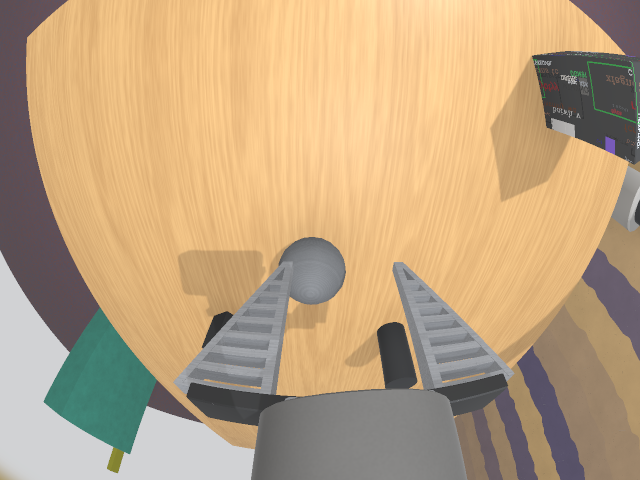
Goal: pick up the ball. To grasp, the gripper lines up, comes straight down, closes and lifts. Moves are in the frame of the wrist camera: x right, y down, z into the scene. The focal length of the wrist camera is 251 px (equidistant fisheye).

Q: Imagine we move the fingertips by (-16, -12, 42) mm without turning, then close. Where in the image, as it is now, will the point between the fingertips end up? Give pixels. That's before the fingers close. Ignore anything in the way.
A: (314, 242)

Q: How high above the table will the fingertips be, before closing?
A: 28 mm

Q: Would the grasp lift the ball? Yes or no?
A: No
